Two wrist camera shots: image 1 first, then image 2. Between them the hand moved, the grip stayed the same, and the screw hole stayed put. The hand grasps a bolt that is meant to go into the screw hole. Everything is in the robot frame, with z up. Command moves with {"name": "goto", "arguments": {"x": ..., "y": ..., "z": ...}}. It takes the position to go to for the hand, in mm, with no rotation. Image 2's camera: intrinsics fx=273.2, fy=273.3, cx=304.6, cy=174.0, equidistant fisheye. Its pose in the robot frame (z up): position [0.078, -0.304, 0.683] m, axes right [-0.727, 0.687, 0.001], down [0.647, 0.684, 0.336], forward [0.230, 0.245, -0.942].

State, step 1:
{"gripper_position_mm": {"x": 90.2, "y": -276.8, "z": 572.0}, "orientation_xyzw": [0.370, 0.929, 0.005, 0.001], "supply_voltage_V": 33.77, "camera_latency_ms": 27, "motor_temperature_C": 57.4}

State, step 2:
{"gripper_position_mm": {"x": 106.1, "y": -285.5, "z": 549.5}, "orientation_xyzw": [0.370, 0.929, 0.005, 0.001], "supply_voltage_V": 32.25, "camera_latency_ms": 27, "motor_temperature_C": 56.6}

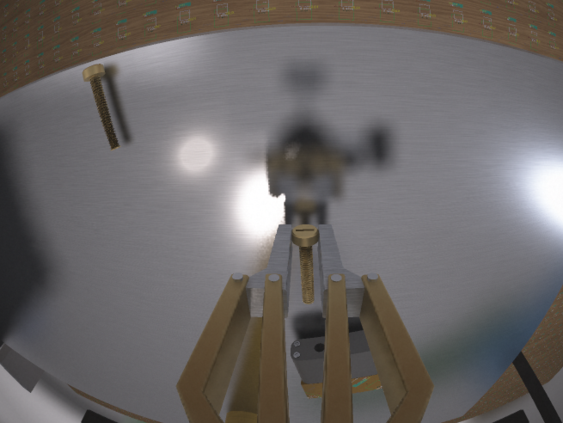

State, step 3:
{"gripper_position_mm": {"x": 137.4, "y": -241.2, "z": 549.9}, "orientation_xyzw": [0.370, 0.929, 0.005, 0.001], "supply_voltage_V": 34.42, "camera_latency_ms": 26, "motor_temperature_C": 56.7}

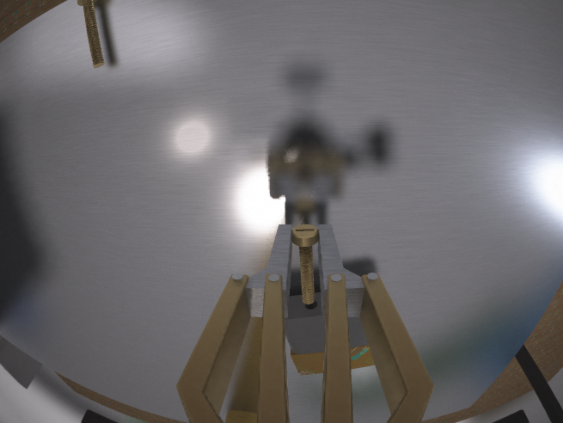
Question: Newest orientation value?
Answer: [0.370, 0.929, 0.005, 0.001]
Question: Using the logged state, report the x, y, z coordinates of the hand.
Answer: {"x": 137.4, "y": -241.2, "z": 549.9}
